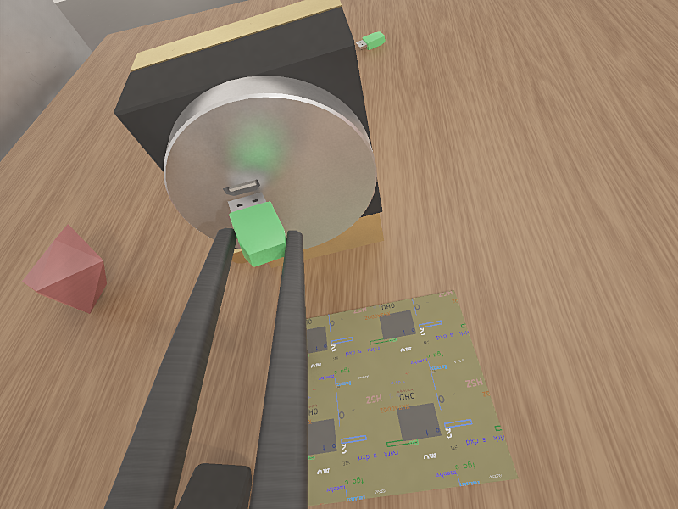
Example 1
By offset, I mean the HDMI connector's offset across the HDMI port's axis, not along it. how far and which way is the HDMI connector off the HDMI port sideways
1.4 mm right
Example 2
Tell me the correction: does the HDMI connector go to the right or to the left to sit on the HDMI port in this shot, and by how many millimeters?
To the left, 1.4 millimeters
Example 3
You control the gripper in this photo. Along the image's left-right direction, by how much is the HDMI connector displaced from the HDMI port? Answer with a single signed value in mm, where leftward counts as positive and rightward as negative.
-1.4 mm
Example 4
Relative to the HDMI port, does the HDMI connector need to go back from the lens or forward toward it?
Forward toward the lens, 3.2 mm.
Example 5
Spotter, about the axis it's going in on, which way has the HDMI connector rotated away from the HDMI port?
Clockwise
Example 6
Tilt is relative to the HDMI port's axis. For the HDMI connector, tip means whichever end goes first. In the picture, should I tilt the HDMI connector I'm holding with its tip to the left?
No
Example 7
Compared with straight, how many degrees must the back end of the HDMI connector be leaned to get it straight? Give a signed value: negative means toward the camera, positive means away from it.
+6.9°
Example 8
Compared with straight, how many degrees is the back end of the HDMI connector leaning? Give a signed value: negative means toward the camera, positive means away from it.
-6.9°
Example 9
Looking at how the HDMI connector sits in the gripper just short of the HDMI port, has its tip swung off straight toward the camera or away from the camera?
Its tip has swung 6.9° away from the camera.
